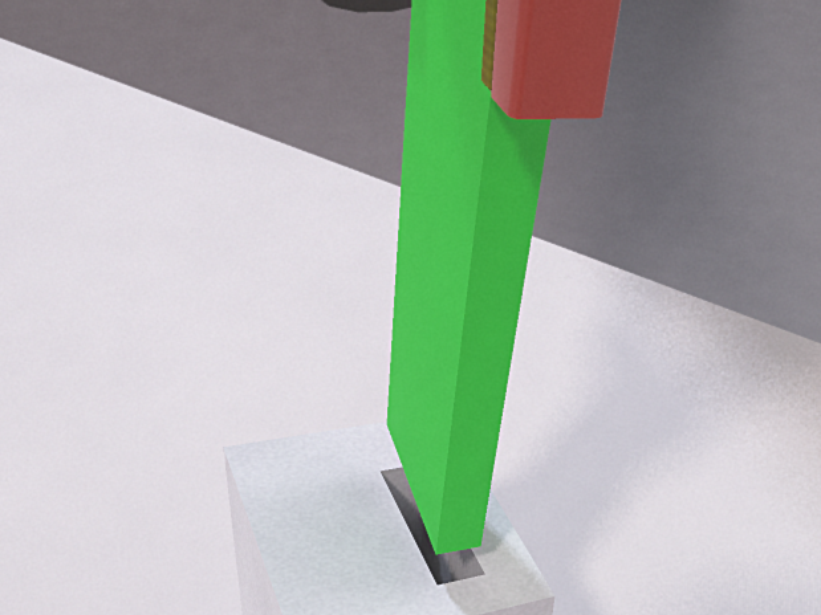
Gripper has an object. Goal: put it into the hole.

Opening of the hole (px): (430, 520)
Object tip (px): (431, 484)
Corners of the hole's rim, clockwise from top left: (379, 471), (424, 463), (485, 574), (437, 585)
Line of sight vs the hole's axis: 49°
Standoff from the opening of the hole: 7.2 mm
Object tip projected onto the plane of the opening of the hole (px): (430, 520)

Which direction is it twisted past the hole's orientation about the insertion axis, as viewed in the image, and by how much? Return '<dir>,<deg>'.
clockwise,2

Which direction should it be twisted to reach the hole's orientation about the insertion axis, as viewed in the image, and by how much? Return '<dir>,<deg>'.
counterclockwise,2

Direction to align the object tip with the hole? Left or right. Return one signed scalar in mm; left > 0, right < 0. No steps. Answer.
0.0

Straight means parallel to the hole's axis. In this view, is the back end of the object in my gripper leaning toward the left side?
No

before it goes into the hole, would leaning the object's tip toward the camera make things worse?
no

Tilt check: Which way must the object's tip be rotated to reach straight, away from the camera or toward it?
The tip must be rotated 8° toward the camera.
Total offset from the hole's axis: 0.0 mm
